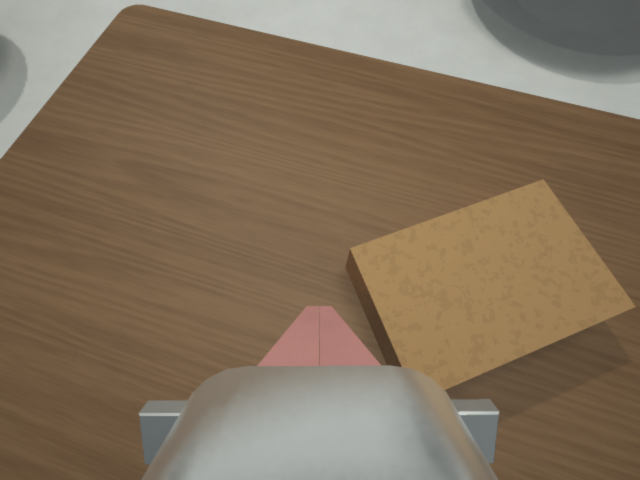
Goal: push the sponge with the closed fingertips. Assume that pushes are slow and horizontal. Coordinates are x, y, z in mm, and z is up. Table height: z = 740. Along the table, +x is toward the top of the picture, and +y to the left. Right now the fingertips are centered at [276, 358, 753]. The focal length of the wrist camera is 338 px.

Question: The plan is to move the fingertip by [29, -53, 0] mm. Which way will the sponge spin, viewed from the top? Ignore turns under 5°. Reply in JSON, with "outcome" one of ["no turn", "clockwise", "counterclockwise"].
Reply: {"outcome": "clockwise"}

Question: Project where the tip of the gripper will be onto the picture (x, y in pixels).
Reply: [420, 260]

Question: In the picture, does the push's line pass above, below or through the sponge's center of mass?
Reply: Above it
